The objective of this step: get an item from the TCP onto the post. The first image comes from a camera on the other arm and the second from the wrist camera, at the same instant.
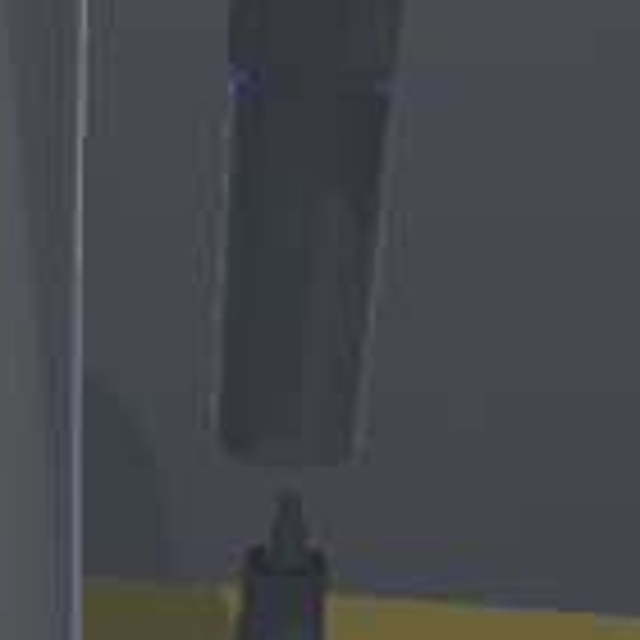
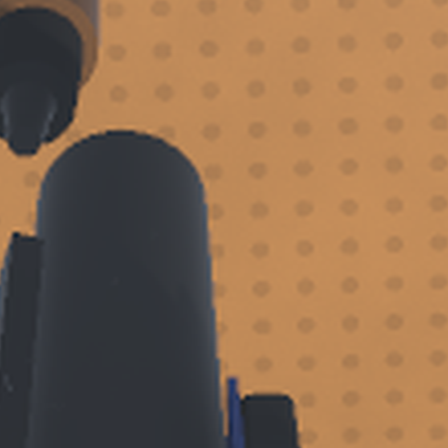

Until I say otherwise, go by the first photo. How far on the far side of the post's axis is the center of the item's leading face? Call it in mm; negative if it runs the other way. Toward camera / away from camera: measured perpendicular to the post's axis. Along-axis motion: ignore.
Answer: -8.6
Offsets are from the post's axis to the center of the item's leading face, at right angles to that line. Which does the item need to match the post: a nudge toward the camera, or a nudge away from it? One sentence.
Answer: It needs a nudge away from the camera.
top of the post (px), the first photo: (290, 496)
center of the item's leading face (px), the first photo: (285, 443)
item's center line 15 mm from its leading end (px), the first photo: (297, 285)
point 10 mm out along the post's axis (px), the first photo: (297, 404)
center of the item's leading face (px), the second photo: (122, 204)
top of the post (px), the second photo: (24, 142)
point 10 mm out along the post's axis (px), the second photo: (18, 202)
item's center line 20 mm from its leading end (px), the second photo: (121, 346)
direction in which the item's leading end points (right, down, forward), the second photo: [0.00, -0.28, 0.96]
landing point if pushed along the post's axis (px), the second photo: (122, 152)
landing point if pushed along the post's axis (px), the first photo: (279, 528)
